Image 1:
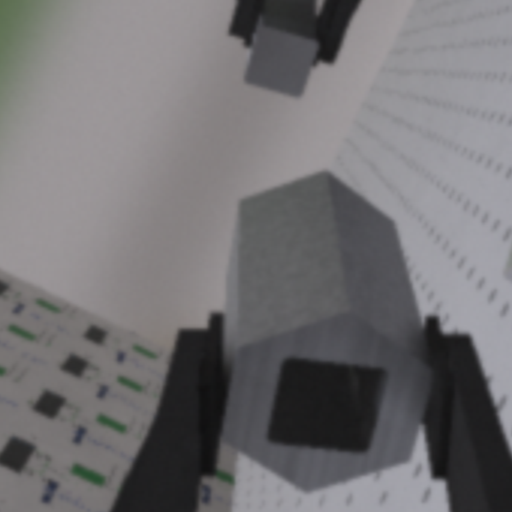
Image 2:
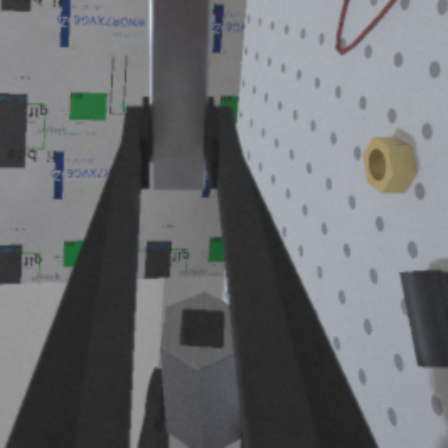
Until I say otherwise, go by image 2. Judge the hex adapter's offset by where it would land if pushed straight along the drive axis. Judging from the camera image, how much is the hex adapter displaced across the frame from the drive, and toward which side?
7.8 mm toward the right
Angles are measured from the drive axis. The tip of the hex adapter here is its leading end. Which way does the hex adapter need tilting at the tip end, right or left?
Right
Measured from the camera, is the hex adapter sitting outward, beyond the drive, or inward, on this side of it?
Outward
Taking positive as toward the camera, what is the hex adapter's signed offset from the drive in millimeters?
-8.2 mm
